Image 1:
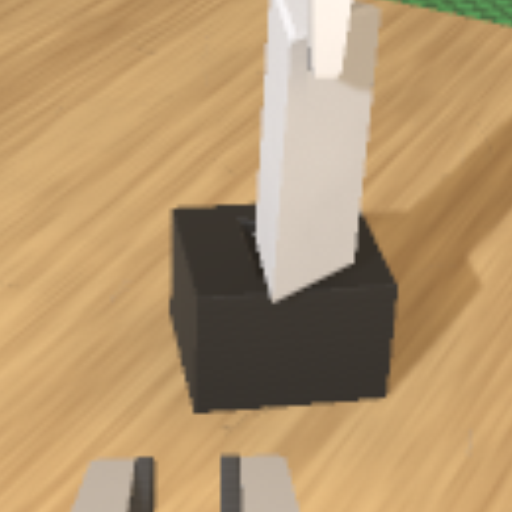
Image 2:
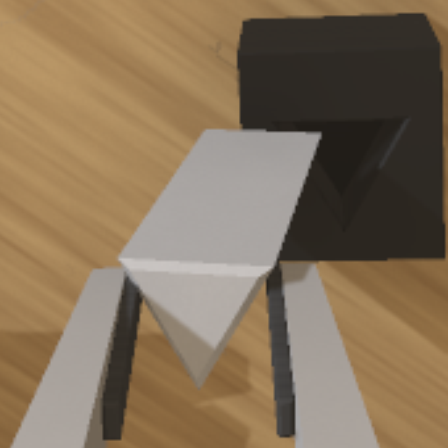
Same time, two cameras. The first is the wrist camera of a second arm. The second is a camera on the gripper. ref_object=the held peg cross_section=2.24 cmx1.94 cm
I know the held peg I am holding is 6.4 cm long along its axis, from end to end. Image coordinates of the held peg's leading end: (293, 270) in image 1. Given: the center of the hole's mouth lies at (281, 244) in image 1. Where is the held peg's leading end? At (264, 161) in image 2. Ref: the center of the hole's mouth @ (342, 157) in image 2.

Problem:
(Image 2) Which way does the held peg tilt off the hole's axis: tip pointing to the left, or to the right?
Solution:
Right
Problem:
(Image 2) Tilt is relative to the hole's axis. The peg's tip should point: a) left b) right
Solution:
a
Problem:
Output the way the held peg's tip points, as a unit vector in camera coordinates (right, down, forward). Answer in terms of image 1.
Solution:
[-0.03, 0.85, 0.53]
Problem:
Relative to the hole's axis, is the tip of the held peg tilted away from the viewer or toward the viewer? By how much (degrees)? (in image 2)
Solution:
0.7° away
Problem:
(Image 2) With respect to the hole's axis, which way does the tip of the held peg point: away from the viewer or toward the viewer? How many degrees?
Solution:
0.7° away
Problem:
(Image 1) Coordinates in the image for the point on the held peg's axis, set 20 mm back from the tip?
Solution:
(299, 194)
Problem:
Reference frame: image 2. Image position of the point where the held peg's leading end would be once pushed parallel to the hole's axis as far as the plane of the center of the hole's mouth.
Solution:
(264, 157)
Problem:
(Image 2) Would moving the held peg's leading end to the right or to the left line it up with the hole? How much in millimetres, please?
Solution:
15.0 mm right
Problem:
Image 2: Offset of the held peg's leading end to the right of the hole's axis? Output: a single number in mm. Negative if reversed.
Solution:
-15.0
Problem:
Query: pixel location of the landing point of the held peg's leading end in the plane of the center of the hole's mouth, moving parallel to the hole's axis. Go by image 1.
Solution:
(292, 280)
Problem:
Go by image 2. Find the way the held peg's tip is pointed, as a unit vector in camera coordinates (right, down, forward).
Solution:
[0.20, -0.17, 0.97]
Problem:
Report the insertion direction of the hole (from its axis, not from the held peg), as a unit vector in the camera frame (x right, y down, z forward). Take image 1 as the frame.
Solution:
[-0.02, 0.91, 0.41]
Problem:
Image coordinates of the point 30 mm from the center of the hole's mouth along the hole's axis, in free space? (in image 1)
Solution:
(287, 121)
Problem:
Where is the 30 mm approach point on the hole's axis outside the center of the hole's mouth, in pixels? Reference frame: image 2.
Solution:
(349, 217)
